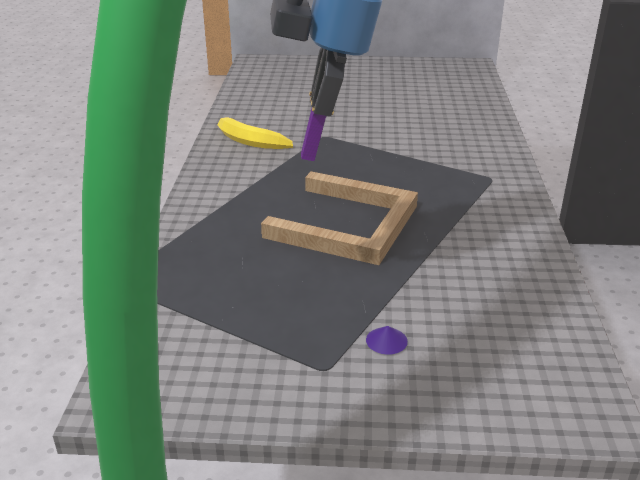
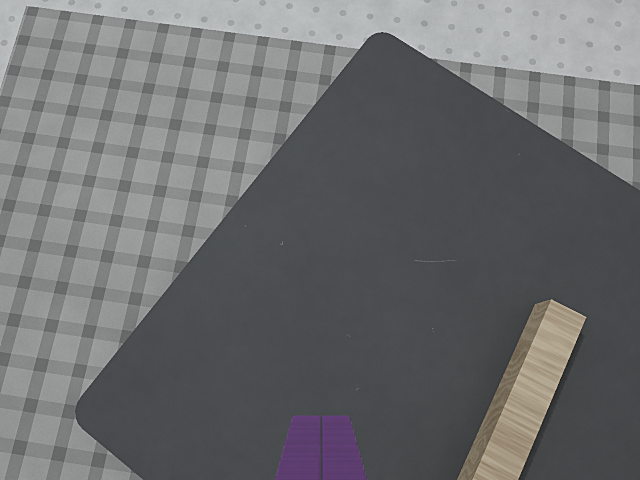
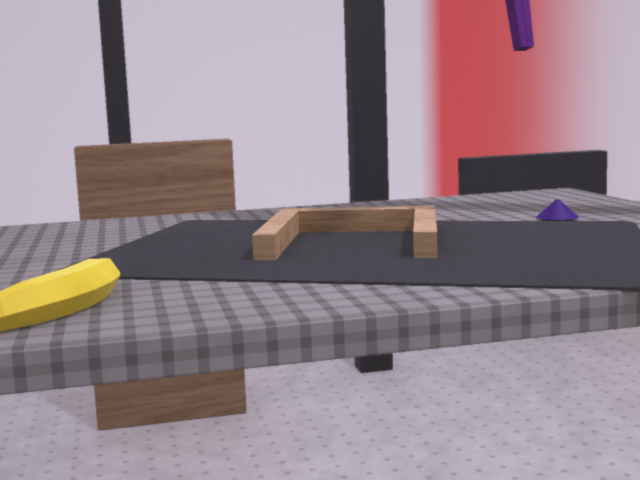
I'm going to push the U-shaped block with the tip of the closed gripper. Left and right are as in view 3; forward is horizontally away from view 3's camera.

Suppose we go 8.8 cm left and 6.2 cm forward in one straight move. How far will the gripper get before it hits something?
All the way
